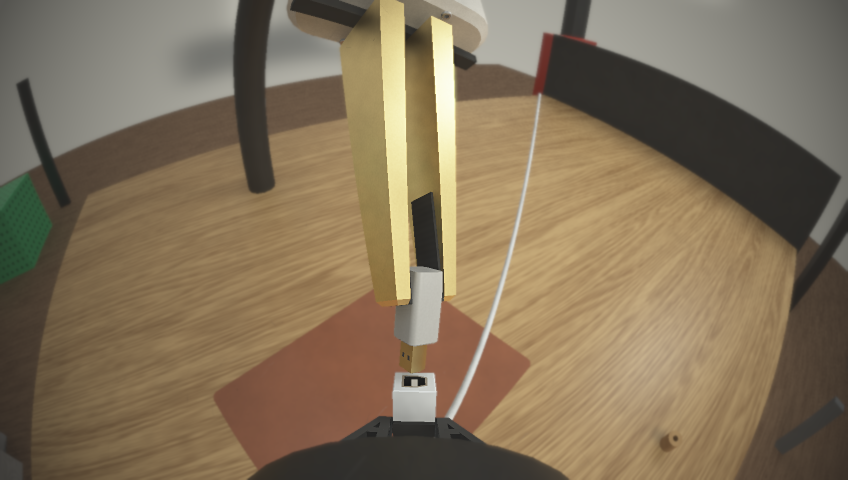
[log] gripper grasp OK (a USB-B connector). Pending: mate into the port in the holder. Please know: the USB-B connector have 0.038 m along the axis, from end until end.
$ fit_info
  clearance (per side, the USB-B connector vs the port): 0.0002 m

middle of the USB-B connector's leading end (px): (412, 368)
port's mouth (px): (414, 381)
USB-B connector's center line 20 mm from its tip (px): (417, 318)
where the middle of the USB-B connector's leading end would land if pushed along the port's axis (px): (412, 375)
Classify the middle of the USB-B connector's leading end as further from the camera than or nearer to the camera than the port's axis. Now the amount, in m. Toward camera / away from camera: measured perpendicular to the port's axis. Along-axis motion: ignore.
0.0047 m further
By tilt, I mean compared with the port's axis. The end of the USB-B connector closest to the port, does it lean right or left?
It leans left.
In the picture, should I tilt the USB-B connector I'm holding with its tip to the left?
No
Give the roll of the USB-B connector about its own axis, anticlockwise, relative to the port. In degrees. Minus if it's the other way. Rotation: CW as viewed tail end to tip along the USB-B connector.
+35
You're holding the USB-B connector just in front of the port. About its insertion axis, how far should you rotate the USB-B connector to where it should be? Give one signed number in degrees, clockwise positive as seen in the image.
+35°
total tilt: 3°
